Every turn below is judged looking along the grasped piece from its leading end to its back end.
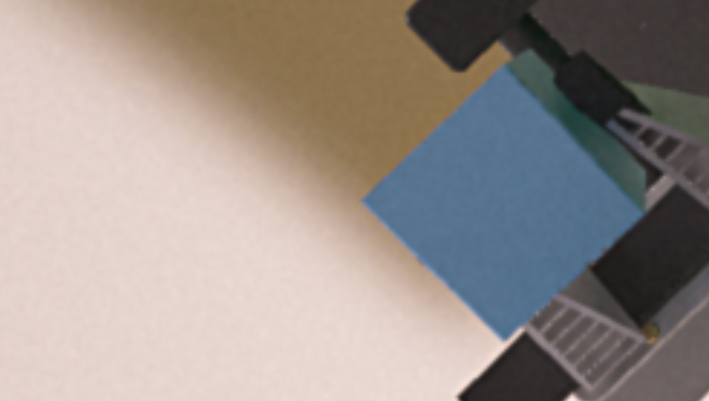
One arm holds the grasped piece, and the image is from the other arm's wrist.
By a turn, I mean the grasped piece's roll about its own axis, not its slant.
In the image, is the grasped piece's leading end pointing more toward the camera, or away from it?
toward

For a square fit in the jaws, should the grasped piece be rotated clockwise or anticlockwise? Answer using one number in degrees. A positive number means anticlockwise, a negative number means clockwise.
+2
